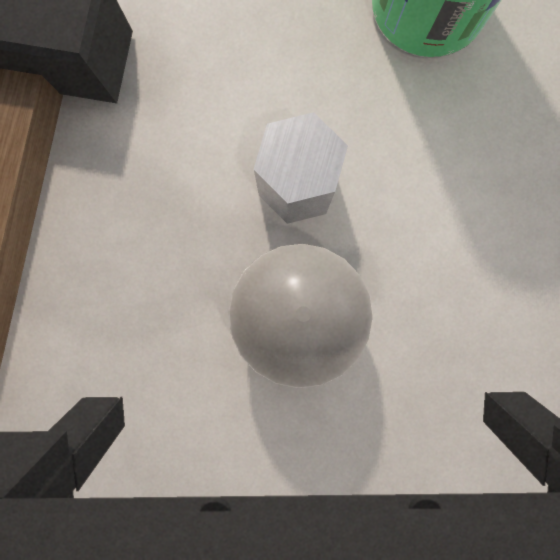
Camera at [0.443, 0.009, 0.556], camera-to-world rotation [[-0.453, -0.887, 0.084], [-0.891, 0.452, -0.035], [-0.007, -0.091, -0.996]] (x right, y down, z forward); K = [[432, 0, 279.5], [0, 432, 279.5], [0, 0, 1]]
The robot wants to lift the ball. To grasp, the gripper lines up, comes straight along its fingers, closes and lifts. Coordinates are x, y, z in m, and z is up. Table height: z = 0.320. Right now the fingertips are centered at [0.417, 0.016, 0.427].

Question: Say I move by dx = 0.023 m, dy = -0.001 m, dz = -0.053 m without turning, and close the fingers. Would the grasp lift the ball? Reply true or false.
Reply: false
